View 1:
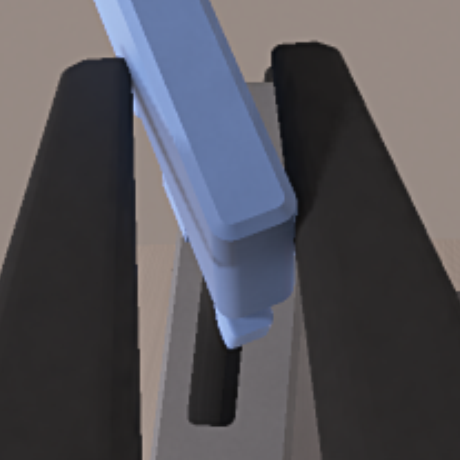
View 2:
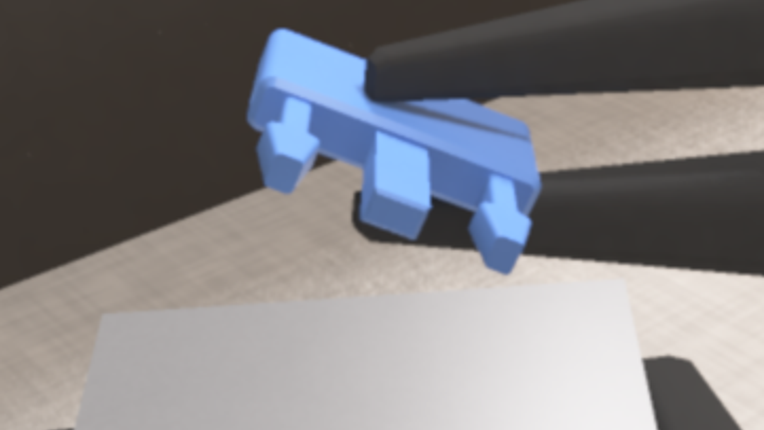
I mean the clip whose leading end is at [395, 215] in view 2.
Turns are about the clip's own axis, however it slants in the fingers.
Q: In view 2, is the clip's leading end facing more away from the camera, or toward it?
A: Toward
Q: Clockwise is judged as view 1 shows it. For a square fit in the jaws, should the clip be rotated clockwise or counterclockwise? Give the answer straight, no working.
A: Clockwise
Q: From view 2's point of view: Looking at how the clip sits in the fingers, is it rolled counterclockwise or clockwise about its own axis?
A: Clockwise
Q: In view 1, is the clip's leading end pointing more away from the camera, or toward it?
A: Away
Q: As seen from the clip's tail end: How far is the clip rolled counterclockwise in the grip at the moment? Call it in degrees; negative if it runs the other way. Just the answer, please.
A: 17
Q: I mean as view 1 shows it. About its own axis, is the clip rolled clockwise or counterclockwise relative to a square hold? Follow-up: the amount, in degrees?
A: 17° counterclockwise
